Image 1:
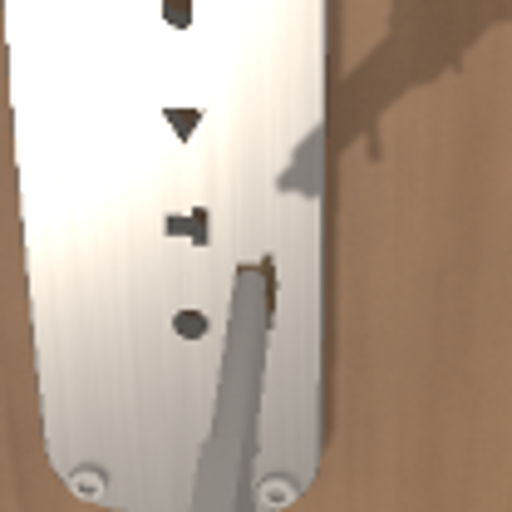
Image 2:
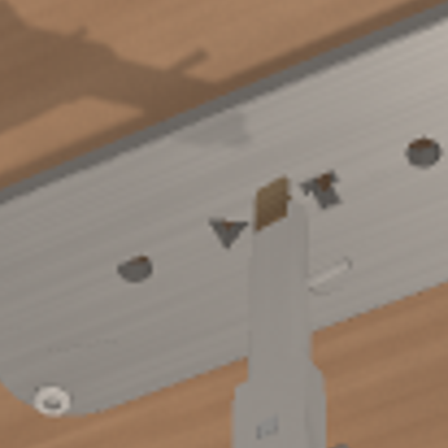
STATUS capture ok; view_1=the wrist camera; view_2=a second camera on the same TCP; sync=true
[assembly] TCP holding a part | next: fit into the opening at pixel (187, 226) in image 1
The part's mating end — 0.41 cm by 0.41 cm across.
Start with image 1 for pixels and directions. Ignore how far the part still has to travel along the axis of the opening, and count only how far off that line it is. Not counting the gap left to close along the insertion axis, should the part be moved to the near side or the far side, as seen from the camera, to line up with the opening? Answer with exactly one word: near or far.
far

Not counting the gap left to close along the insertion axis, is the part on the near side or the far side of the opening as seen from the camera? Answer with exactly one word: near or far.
near

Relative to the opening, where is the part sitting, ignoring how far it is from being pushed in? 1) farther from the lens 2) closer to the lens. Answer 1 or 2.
2

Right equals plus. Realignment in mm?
-8.4 mm

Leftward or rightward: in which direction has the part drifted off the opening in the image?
Rightward
